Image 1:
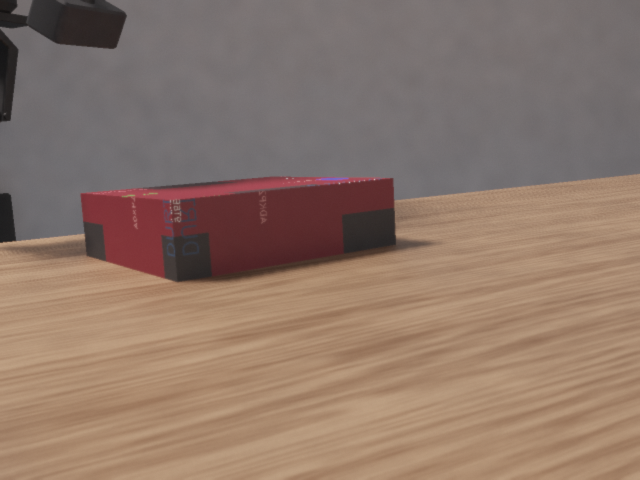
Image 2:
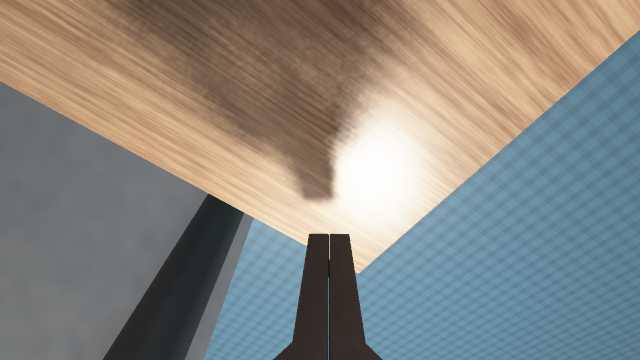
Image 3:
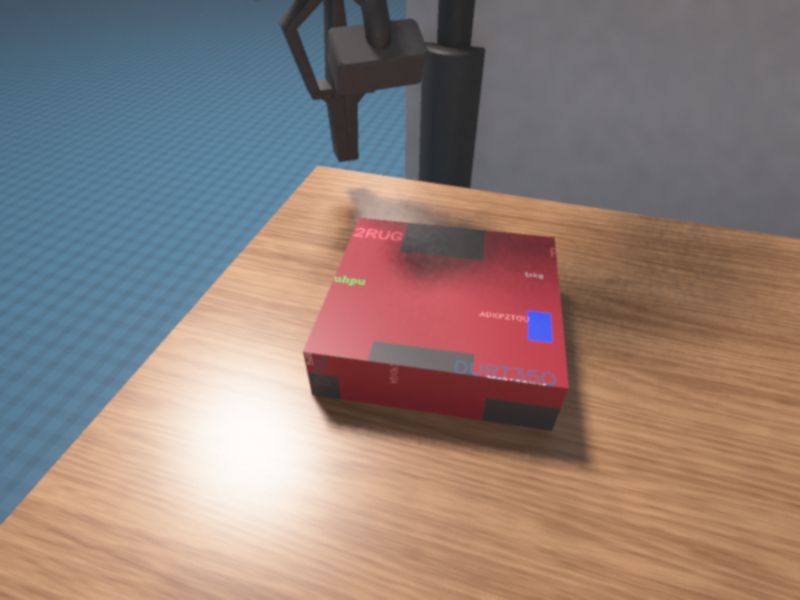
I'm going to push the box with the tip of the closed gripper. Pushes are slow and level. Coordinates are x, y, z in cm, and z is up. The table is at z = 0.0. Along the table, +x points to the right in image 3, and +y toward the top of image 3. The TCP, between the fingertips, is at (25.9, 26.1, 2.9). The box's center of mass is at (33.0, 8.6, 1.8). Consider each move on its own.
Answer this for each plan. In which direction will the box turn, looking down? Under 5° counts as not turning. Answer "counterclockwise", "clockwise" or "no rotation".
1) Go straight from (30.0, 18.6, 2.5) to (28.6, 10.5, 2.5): counterclockwise
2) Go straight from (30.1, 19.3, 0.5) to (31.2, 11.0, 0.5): counterclockwise
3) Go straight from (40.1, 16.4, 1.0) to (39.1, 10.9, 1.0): clockwise
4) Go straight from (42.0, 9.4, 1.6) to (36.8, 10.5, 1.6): counterclockwise
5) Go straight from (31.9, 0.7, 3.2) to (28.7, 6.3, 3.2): clockwise
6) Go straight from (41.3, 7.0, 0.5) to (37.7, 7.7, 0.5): no rotation
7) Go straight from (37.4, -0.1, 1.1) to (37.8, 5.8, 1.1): counterclockwise
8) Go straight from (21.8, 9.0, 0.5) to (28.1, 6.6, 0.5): counterclockwise
